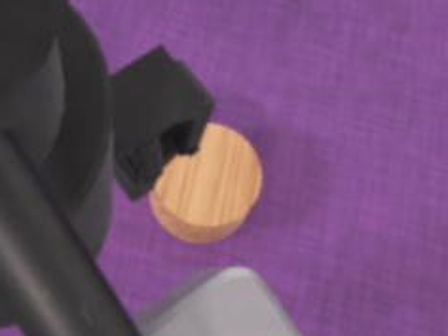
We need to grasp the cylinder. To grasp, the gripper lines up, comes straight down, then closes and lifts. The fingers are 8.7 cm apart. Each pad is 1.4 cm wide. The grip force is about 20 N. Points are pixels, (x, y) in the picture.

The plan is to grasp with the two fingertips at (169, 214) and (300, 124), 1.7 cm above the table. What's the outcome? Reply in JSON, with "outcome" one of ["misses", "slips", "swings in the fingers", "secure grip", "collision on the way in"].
{"outcome": "collision on the way in"}
